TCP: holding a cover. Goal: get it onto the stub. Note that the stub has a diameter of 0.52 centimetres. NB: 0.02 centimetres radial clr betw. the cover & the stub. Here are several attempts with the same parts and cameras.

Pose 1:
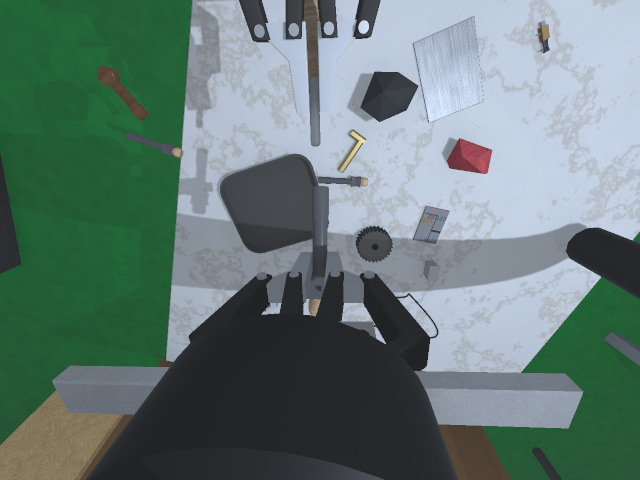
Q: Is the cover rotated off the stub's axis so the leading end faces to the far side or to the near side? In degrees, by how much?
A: near side, 0.1 degrees
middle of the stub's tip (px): (315, 145)
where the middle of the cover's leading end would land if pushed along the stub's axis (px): (318, 147)

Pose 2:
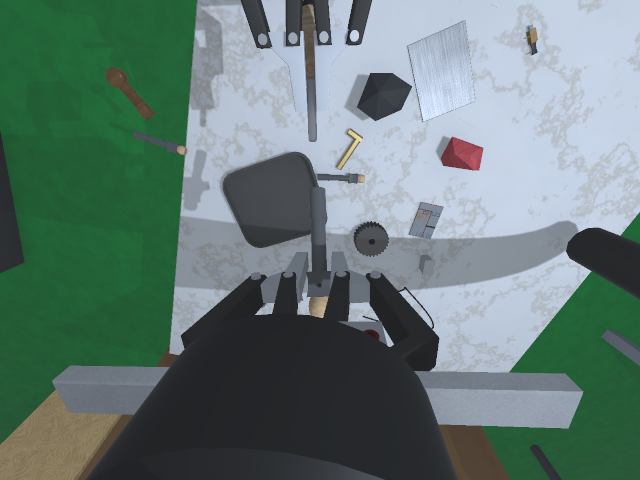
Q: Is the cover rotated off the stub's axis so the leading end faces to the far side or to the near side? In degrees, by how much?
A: far side, 13.6 degrees
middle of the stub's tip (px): (312, 141)
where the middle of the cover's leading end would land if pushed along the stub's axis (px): (315, 139)

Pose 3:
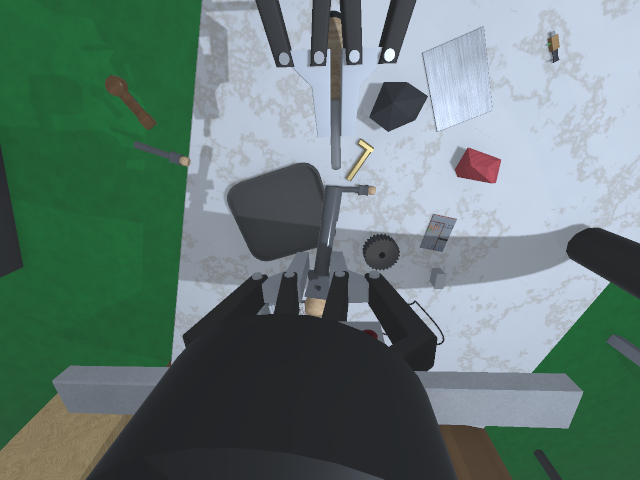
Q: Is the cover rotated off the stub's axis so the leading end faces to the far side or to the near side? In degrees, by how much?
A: near side, 0.9 degrees
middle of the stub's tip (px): (336, 169)
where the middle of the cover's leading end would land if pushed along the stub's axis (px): (333, 170)

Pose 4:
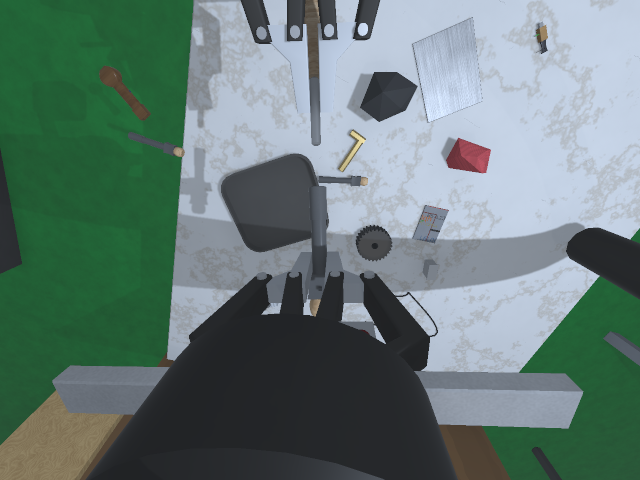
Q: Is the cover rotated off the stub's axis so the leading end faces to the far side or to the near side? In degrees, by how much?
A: 0.0 degrees
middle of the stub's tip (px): (316, 144)
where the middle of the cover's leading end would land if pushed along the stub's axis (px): (316, 144)
